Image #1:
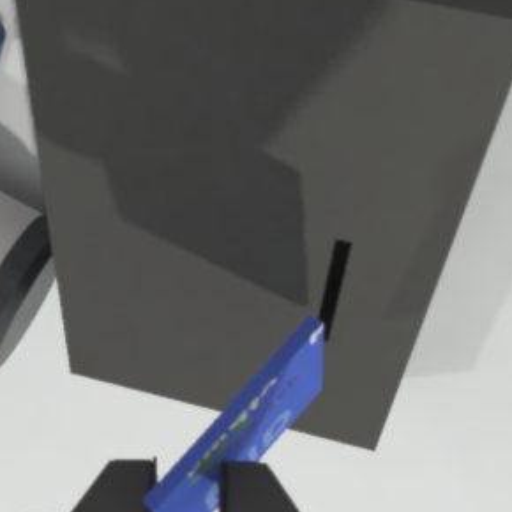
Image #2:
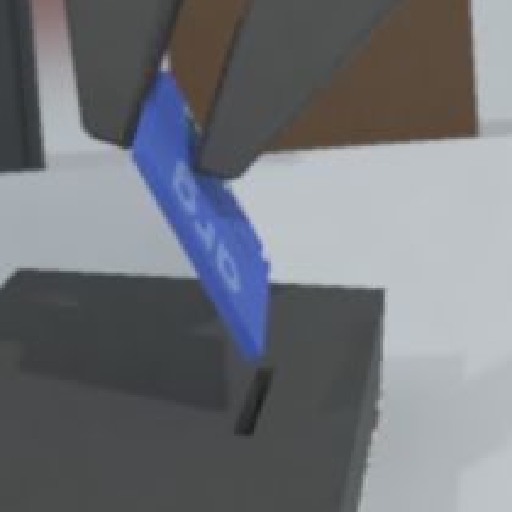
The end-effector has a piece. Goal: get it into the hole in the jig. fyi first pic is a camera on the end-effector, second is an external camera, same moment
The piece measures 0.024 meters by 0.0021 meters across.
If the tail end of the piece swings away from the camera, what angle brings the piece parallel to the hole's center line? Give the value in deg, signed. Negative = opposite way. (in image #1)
-15

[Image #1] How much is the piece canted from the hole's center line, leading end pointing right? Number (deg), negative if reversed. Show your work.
Leading end at (317, 353)
20 mm back along its center line: (223, 459)
If it were straight, that would be at (287, 478)
The difference has a component of 67.9 px left
At about 7.65 px/mm, that's 67.9 / 7.65 = 8.9 mm
Its tail end leans asin(8.9 / 20) = 26° that way, so its leading end points right
=> 26
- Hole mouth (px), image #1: (331, 293)
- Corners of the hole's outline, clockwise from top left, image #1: (335, 238), (352, 242), (328, 342), (313, 338)
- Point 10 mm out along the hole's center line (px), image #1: (318, 346)
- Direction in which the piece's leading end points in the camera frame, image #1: [0.67, -0.69, 0.28]
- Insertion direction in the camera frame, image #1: [0.26, -0.75, 0.61]
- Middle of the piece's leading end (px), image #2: (260, 309)
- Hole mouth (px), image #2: (254, 400)
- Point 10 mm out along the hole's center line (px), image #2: (257, 327)
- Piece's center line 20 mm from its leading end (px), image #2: (191, 186)
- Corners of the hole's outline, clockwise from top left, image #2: (257, 367), (275, 368), (251, 436), (232, 435)
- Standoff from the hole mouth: 12.0 mm
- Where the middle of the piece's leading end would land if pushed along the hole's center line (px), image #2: (256, 397)
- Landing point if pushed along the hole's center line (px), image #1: (332, 288)
